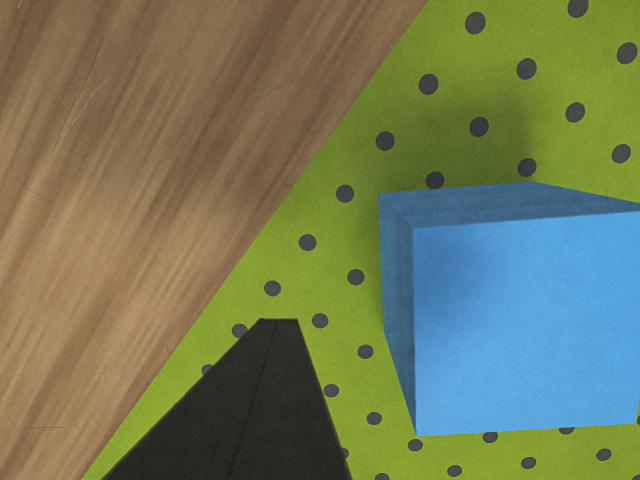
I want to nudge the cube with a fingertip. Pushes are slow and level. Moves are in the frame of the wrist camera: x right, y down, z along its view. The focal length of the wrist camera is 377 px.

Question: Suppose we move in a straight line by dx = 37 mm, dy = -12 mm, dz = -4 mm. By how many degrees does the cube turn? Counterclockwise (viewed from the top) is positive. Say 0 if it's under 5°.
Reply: -6
